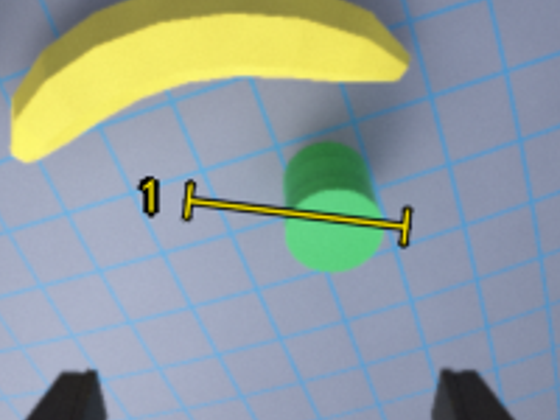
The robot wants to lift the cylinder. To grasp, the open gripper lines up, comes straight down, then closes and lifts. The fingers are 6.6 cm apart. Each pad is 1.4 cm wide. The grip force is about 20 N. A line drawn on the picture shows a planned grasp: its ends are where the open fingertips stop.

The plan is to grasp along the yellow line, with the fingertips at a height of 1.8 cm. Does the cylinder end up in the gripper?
Yes
